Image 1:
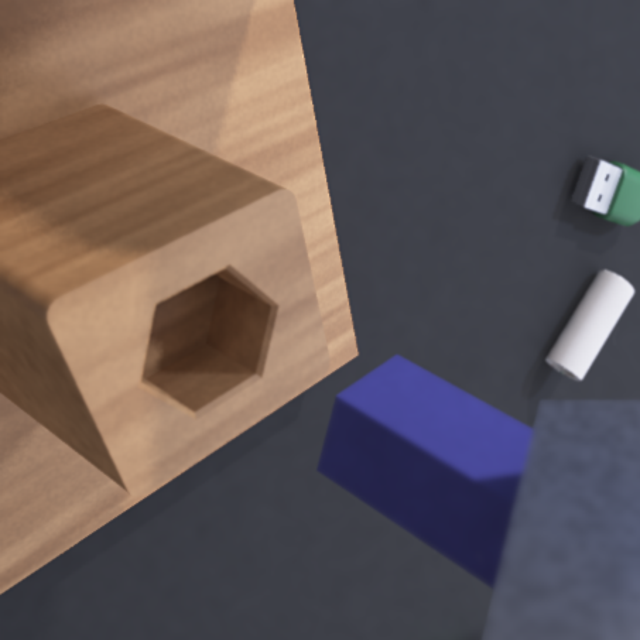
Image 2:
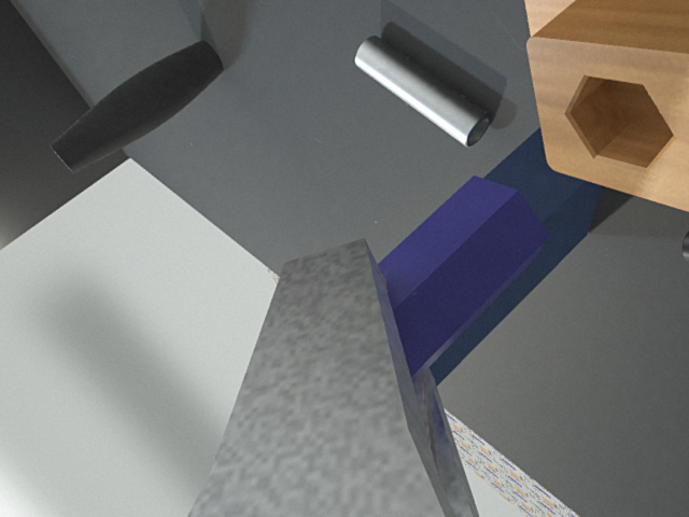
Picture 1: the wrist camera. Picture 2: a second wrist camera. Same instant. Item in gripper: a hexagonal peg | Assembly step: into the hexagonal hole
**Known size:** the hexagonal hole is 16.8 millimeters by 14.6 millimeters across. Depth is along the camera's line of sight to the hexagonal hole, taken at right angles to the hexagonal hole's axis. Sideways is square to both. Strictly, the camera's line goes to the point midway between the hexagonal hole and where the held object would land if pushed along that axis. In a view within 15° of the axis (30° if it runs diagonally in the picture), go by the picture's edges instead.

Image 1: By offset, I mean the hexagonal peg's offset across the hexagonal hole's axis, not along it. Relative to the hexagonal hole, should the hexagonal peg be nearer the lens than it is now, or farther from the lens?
Nearer
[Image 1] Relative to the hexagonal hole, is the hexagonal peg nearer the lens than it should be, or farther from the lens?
Farther
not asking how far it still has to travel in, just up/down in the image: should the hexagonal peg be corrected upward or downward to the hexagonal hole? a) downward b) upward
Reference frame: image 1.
a
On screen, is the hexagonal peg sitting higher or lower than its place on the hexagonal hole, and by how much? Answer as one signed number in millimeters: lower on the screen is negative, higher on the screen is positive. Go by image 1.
+2 mm
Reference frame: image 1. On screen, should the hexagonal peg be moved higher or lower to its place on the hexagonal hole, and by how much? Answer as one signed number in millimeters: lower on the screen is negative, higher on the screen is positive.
-2 mm
